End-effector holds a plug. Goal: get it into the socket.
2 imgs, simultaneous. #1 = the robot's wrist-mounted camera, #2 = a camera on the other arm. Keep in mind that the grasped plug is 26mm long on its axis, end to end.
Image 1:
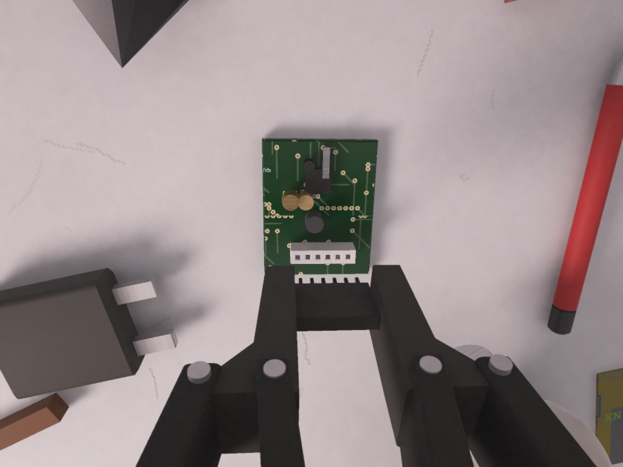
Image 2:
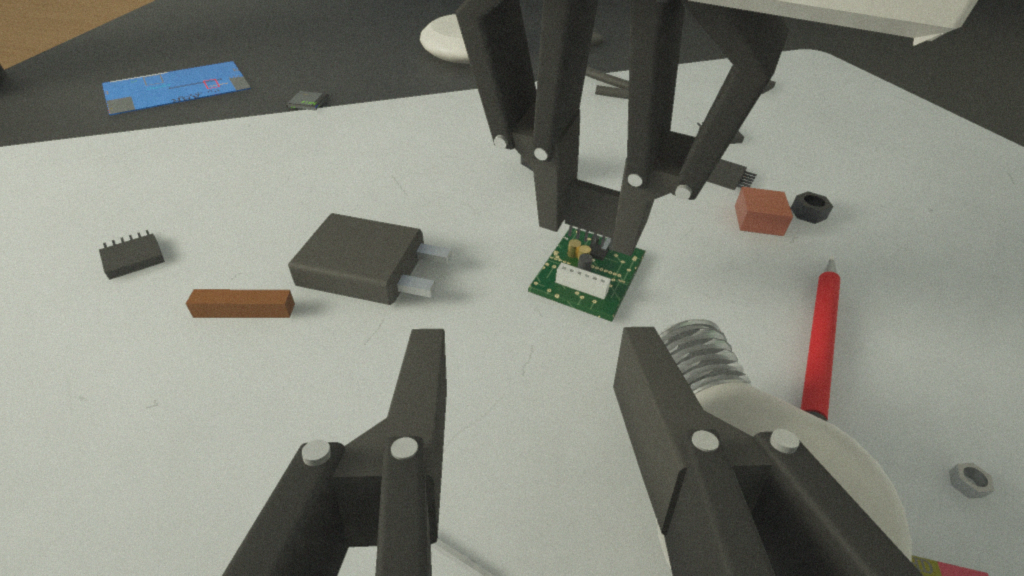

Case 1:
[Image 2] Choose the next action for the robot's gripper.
It's lined up and straight, so push it straight in.
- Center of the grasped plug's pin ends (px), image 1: (328, 279)
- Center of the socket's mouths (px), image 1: (323, 257)
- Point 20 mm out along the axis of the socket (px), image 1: (328, 283)
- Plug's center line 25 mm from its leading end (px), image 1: (338, 322)
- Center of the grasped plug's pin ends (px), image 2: (589, 242)
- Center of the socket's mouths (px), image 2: (583, 274)
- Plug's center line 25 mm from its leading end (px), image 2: (598, 189)
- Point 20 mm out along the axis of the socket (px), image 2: (590, 237)
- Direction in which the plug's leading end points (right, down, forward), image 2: [-0.04, 0.72, 0.69]
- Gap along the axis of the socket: 17 mm
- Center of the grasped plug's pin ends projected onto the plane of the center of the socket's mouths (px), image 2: (584, 274)
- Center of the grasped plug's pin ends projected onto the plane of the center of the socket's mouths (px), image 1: (323, 256)
